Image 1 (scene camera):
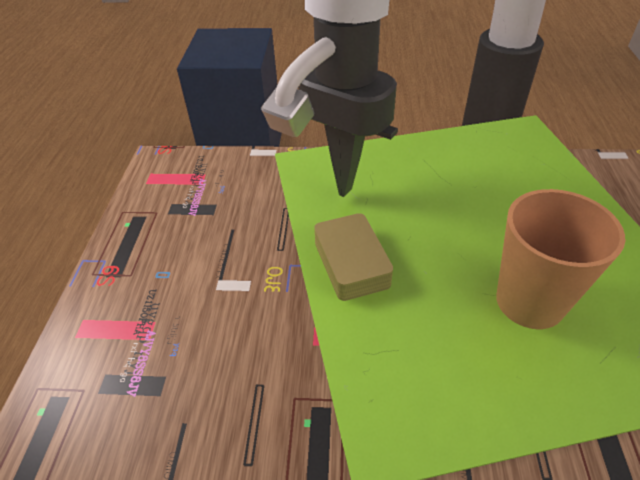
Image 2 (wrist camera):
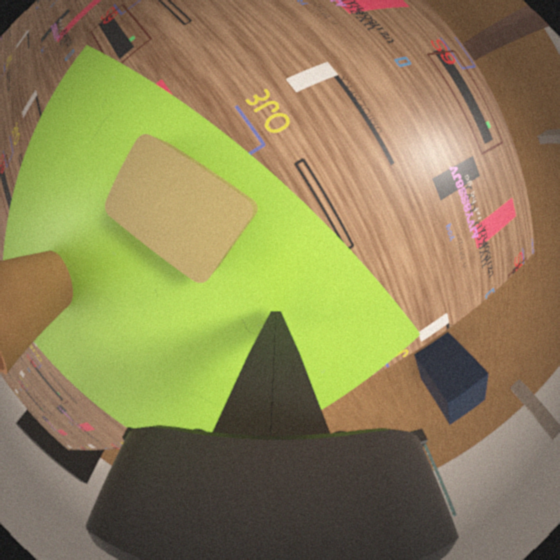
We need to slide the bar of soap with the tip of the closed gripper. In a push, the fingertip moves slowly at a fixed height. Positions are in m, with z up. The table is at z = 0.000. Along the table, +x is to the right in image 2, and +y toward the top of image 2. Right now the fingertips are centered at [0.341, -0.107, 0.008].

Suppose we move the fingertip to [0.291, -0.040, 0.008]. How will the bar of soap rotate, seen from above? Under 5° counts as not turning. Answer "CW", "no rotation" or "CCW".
no rotation

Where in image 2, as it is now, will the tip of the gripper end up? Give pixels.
[185, 211]

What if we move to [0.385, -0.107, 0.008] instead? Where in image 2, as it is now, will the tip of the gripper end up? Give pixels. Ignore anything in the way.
[347, 320]

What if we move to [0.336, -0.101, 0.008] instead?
[268, 312]
